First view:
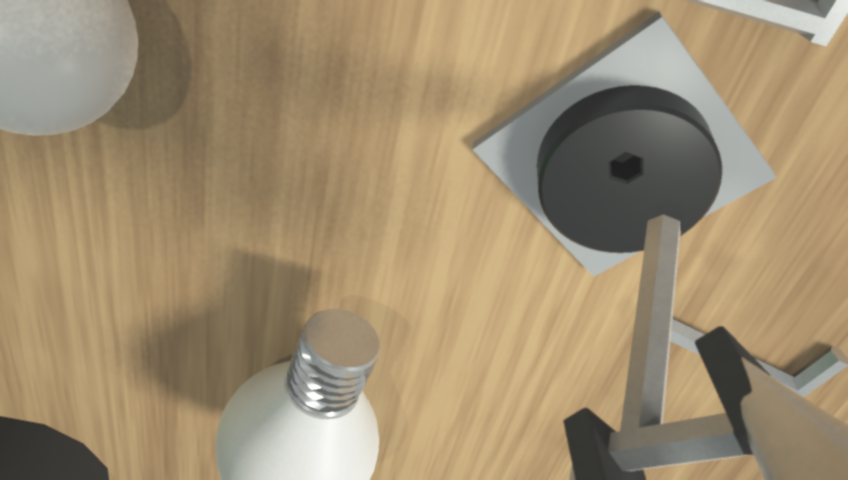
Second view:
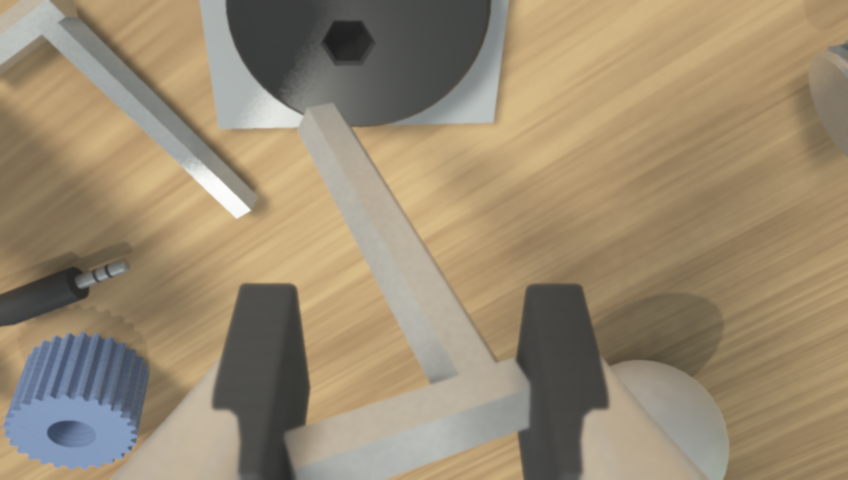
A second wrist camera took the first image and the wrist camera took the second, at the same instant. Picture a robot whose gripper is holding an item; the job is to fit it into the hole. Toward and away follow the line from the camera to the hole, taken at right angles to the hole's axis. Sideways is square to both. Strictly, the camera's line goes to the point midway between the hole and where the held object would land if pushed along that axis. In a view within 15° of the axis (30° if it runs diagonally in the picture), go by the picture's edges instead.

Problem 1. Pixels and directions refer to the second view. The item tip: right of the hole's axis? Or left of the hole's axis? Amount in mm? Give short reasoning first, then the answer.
Tip at [321, 123], hole at [348, 43]
Gap along the axis ≈ 29.7 mm
Pushed straight in, it lands at [317, 41]
Its miss has a component of 30.2 px left
Scale that way ≈ 5.28 px/mm
Offset = 30.2 / 5.28 = 5.7 mm
Final answer: Left, 5.7 mm
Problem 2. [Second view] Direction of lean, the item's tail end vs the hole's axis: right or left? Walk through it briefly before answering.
Tip at [321, 123]
50 mm back along its center line: [450, 346]
If it were straight, that would be at [330, 365]
The difference has a component of 121.1 px right
At about 9.07 px/mm, that's 121.1 / 9.07 = 13.4 mm
Its tail end leans asin(13.4 / 50) = 16° that way, so its tip points left
Final answer: Right
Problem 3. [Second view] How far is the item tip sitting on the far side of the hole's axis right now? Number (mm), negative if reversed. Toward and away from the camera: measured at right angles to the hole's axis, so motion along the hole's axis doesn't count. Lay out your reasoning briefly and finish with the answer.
The second view: tip at [321, 123], hole at [348, 43]
The first view: tip at [664, 225], hole at [626, 168]
Let g be the gap along the axis, d the offset away from the second view's camera, and s the offset to the right in the second view
s ≈ -5.7 mm
In the second view it looks 11.8 mm out along the axis: 0.43 g + 0.9 d + 0.04 s = 11.8
In the first view it looks 15.3 mm out along the axis: 0.56 g - 0.76 d + 0.34 s = 15.3
Solving: g = 29.7 mm, d = -0.8 mm
Final answer: -0.8
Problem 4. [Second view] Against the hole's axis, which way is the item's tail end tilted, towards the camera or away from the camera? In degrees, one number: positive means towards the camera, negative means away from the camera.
-1
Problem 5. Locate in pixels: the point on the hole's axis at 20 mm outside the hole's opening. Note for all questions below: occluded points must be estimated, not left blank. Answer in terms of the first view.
[636, 212]
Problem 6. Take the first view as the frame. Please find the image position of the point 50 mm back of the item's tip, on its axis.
[643, 408]
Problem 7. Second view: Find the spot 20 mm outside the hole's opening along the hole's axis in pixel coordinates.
[354, 95]
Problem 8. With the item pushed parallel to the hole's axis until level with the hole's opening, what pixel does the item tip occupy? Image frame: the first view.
[645, 158]
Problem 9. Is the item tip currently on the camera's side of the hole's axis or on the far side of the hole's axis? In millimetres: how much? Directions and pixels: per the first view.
Camera's side, 1.5 mm
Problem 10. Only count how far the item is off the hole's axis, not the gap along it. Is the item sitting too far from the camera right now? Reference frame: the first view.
No
